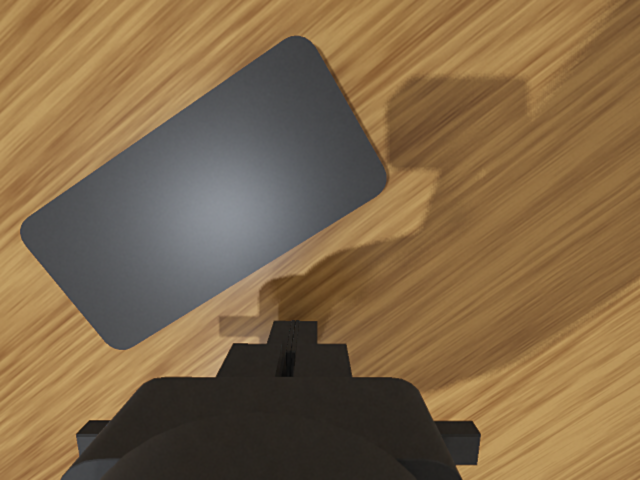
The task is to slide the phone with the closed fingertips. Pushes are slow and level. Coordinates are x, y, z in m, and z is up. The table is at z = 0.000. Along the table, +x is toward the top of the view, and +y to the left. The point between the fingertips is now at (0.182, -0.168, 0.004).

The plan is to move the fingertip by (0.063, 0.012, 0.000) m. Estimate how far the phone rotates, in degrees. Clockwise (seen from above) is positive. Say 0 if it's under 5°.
-22

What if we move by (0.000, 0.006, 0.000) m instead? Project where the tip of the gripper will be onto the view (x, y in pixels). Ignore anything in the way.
(282, 336)

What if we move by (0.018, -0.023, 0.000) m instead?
(342, 301)

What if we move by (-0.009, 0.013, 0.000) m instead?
(268, 352)
